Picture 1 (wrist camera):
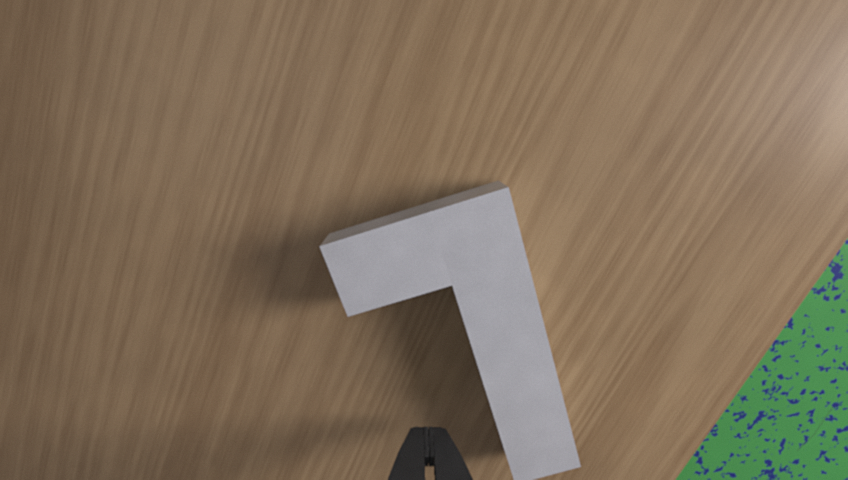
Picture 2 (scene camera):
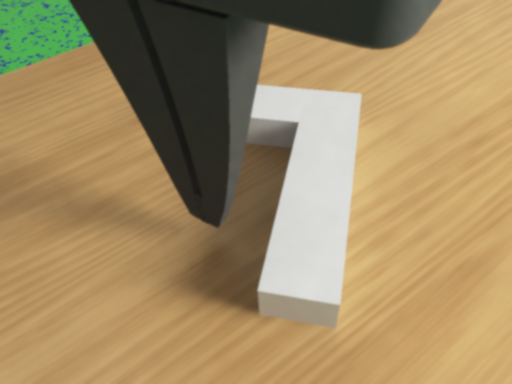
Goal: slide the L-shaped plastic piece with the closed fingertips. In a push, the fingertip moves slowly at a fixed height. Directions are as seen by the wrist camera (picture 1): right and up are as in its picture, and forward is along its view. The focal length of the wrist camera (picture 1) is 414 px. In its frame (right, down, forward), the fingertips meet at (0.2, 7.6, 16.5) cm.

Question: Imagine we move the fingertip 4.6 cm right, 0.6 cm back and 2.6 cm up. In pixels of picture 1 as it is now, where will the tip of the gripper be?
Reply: (548, 370)

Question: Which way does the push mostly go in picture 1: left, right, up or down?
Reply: right

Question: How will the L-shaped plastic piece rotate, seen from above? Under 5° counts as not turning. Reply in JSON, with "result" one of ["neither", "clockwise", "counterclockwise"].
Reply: {"result": "counterclockwise"}
